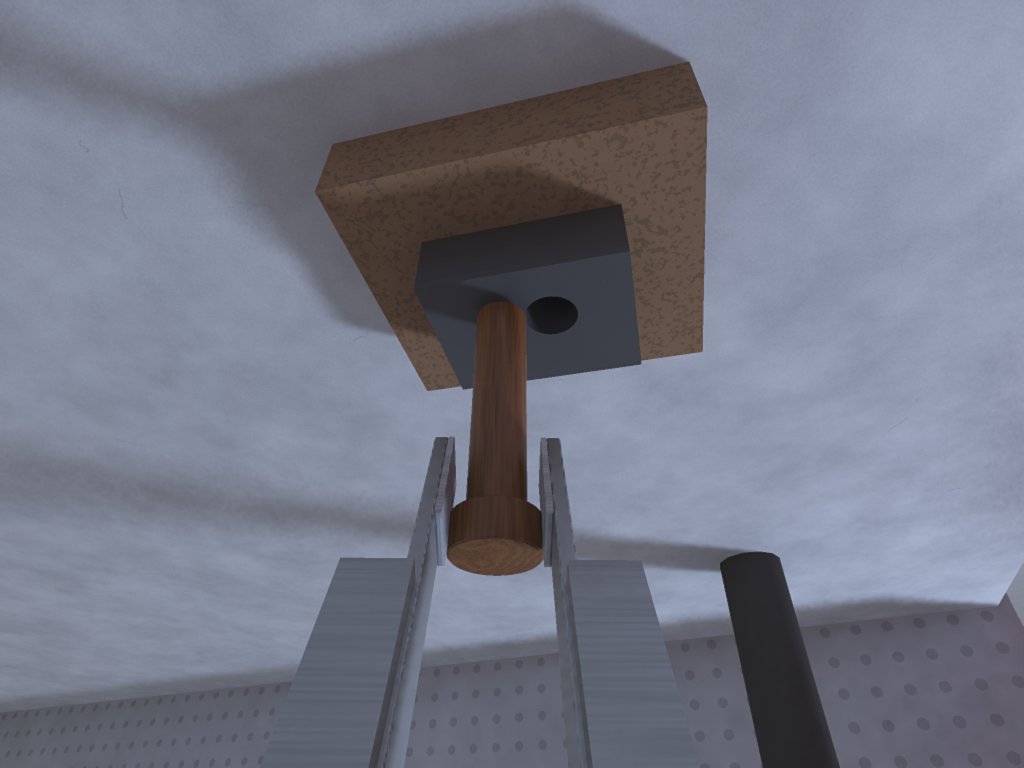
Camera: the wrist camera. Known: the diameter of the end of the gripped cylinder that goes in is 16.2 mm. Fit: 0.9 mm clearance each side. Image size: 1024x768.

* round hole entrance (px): (551, 315)
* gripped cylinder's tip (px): (501, 319)
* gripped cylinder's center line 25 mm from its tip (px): (500, 377)
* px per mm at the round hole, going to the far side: 2.1
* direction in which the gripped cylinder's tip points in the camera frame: [0.01, -0.78, 0.62]
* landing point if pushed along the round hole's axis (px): (501, 313)
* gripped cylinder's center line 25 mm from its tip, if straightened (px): (500, 377)
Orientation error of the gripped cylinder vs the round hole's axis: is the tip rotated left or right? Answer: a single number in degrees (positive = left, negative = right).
0
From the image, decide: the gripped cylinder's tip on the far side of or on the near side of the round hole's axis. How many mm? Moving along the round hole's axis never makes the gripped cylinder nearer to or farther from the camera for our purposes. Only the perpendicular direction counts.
1.5 mm to the near side
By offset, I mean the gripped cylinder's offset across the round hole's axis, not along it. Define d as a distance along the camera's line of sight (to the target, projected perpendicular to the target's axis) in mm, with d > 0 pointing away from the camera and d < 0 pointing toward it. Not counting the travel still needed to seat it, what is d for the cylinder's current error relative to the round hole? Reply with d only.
-1.5
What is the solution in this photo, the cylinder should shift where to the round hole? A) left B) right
B
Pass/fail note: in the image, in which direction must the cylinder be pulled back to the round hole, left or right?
Right
